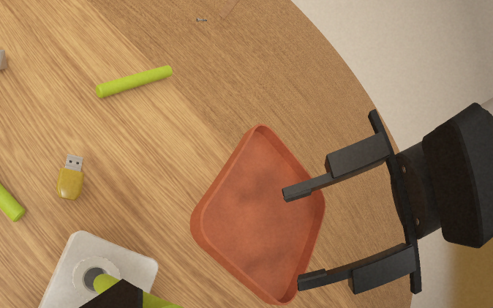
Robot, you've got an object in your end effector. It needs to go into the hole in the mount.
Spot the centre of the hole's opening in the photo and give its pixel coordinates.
[97, 279]
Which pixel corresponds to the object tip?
[104, 283]
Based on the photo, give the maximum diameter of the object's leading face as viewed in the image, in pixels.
17 px
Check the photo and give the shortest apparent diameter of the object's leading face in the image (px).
16 px
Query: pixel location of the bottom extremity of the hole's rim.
[97, 291]
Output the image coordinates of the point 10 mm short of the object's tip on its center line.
[107, 286]
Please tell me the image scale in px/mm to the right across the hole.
1.7
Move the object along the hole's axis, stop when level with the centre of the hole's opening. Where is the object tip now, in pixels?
[101, 281]
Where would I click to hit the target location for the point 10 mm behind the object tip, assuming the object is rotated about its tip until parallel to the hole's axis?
[108, 286]
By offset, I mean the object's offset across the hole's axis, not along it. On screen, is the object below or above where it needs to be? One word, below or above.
below
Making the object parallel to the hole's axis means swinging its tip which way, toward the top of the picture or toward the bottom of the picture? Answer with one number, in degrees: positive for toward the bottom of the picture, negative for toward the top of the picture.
-0.4
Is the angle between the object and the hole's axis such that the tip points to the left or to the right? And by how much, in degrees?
right, 0.2°
